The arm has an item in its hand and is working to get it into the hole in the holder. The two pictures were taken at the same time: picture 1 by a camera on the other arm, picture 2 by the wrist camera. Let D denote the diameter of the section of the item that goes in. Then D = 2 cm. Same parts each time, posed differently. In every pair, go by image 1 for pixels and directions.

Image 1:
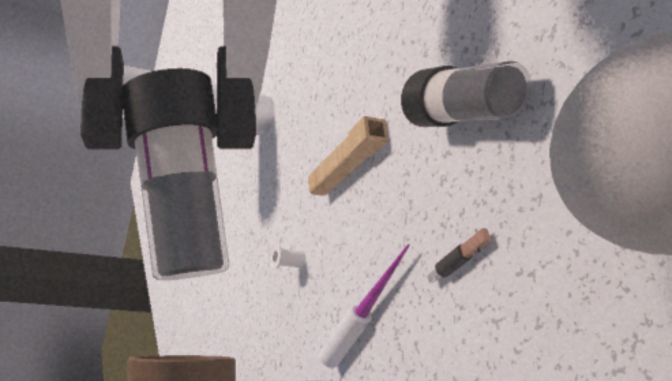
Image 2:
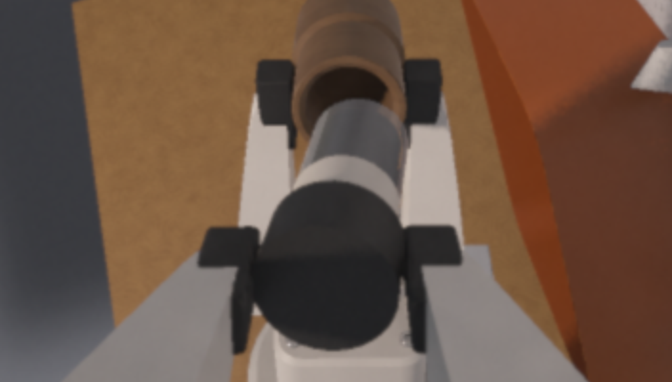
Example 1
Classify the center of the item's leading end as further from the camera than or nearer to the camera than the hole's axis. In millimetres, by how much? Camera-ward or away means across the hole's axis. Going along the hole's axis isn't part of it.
further, 3.2 mm

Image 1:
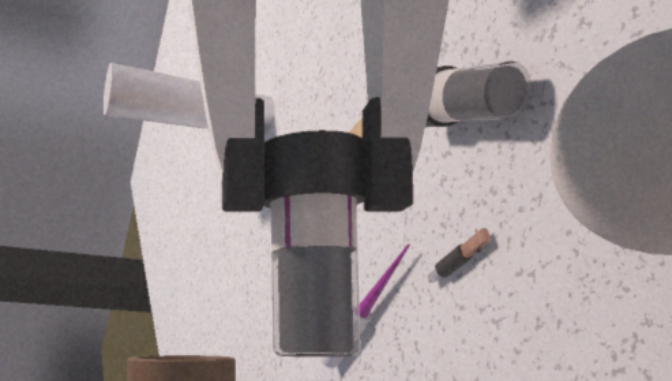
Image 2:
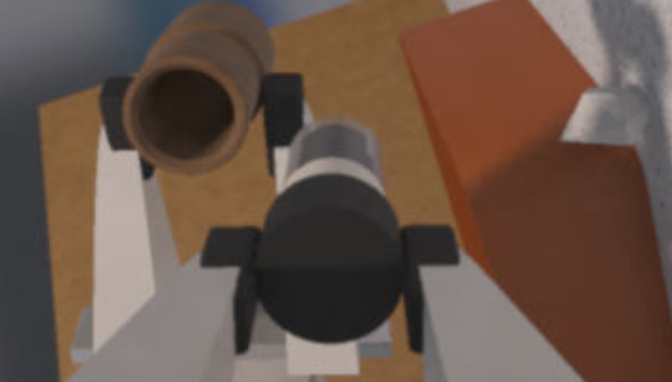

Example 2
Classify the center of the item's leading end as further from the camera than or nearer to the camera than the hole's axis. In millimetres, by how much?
nearer, 7.3 mm

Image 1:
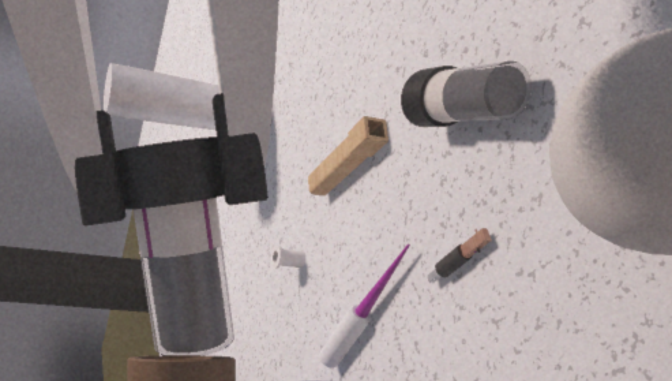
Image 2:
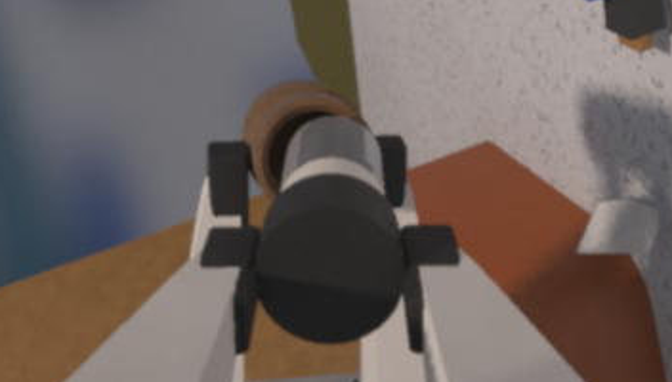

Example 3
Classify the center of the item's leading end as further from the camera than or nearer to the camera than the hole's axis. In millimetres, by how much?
further, 0.2 mm

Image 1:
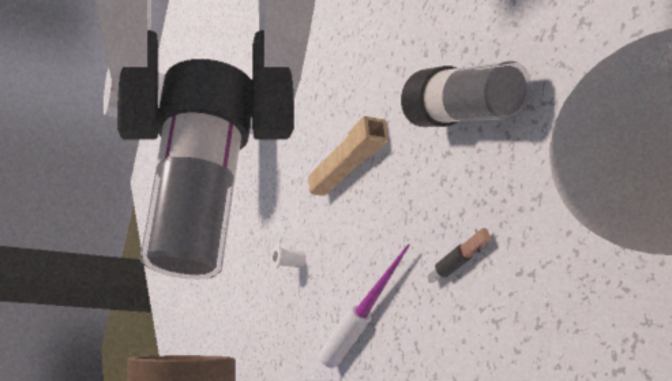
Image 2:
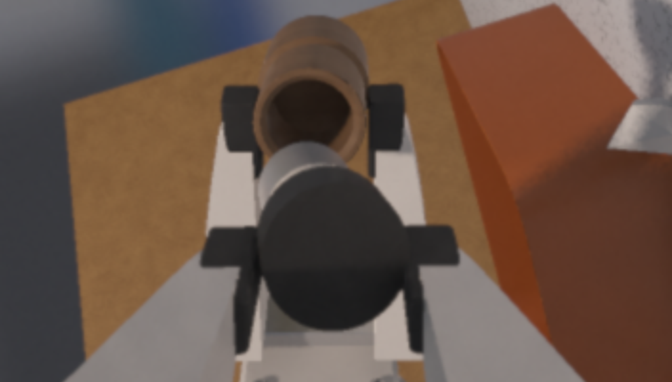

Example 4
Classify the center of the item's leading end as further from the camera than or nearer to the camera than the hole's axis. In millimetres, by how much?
nearer, 7.0 mm
